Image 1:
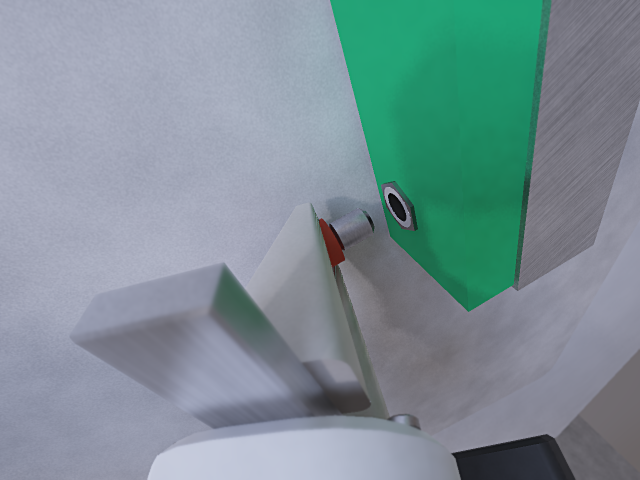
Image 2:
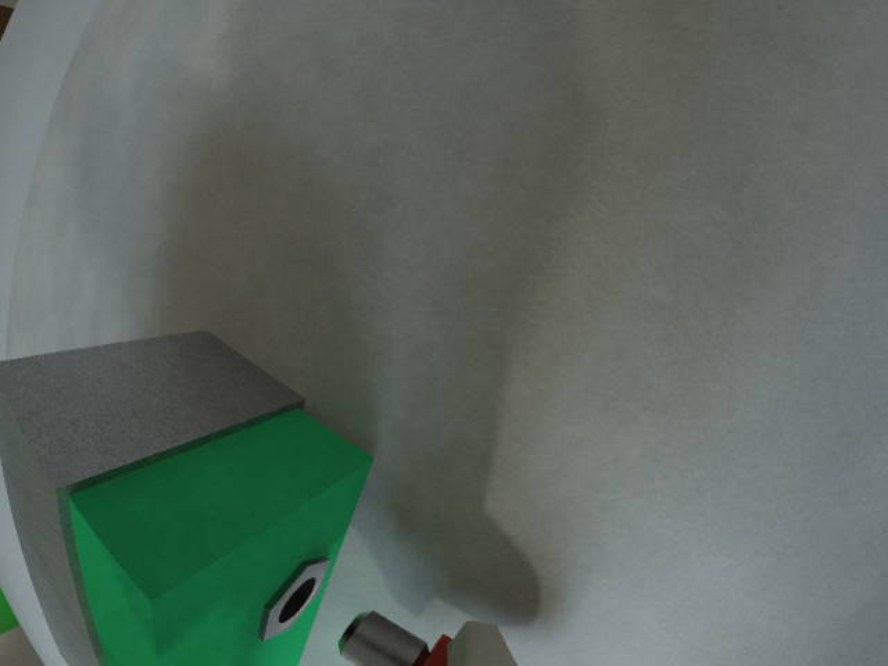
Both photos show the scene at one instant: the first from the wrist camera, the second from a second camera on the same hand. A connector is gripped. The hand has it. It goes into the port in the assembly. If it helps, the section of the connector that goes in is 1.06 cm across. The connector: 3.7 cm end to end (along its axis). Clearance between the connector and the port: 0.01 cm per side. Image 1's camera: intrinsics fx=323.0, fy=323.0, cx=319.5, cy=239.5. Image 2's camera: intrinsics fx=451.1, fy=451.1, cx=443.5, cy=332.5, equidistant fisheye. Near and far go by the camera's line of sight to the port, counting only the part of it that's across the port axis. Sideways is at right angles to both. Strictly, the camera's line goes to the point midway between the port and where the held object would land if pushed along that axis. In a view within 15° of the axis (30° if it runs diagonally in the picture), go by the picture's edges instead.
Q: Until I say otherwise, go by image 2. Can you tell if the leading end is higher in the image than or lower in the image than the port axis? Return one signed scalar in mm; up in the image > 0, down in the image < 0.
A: 1.4

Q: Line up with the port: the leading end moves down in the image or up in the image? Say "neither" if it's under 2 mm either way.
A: neither

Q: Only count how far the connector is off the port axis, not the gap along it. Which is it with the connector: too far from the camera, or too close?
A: Too far from the camera, 0.9 mm.

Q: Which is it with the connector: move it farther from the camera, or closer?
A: Move it closer to the camera, 0.9 mm.

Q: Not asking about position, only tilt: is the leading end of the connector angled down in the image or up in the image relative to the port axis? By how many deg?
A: 0 degrees
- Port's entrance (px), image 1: [397, 207]
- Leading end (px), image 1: [368, 219]
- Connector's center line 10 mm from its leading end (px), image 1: [343, 233]
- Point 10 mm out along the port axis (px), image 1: [371, 221]
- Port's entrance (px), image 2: [297, 600]
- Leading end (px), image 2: [350, 628]
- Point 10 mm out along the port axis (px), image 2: [343, 633]
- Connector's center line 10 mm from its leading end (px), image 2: [398, 659]
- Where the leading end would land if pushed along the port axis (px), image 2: [303, 595]
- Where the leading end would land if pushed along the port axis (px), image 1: [394, 205]
